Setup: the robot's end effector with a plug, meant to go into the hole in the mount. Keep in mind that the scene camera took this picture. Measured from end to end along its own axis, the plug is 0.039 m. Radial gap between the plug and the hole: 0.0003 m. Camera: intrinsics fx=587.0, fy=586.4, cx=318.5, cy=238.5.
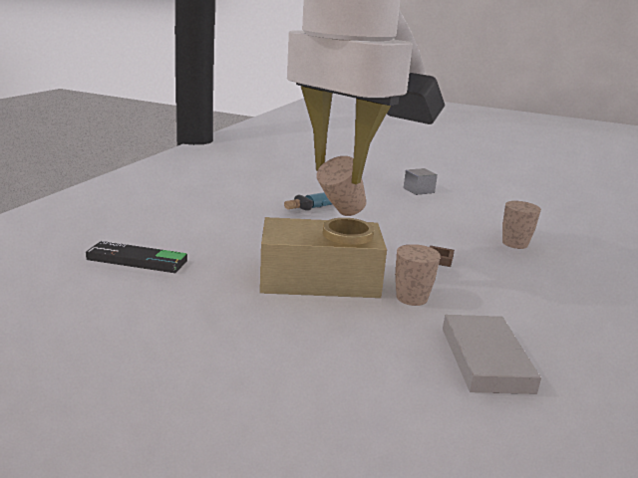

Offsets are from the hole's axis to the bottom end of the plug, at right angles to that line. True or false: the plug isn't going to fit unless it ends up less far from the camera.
True

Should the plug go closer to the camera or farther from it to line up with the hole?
Closer

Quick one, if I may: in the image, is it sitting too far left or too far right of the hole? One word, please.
right

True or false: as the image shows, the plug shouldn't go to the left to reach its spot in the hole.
False

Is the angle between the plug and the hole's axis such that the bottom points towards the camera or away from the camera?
Away

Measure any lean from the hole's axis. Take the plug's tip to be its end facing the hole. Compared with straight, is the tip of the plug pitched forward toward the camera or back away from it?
The tip is pitched back away from the camera.

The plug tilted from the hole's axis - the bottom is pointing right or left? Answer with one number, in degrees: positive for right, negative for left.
22

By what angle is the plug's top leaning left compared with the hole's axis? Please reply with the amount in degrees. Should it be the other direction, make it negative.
22
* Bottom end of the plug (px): [352, 205]
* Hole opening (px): [348, 226]
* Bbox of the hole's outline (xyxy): [328, 219, 368, 234]
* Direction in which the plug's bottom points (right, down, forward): [0.35, 0.66, 0.66]
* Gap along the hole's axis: 9.5 mm
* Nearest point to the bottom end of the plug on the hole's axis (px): [349, 215]
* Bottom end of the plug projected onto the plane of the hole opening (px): [351, 216]
